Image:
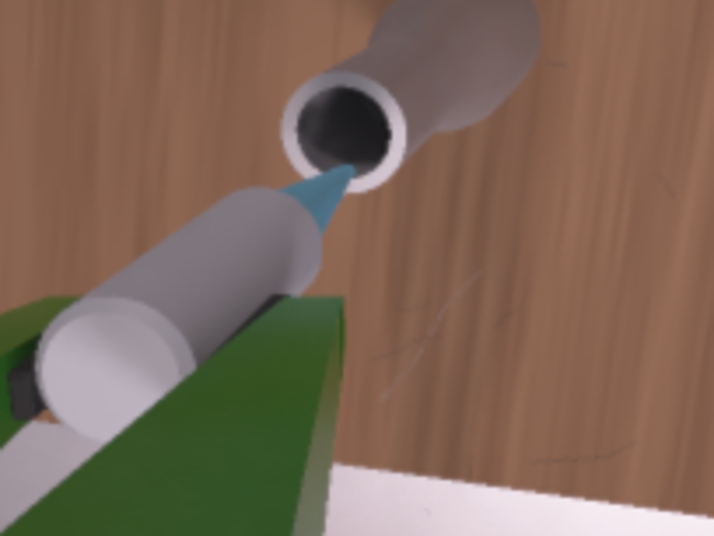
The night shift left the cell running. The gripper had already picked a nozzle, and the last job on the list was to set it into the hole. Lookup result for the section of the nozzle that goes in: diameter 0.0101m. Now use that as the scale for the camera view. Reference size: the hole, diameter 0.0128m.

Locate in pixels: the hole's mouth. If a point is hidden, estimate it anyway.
(343, 133)

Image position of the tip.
(347, 171)

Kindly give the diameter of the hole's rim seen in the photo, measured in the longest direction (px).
97 px

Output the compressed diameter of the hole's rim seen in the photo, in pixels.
90 px

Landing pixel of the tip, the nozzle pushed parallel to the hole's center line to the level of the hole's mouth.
(350, 168)

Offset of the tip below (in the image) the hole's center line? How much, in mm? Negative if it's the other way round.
5

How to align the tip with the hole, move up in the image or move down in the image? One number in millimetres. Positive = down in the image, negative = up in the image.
-5

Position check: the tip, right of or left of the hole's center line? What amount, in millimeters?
right, 1 mm
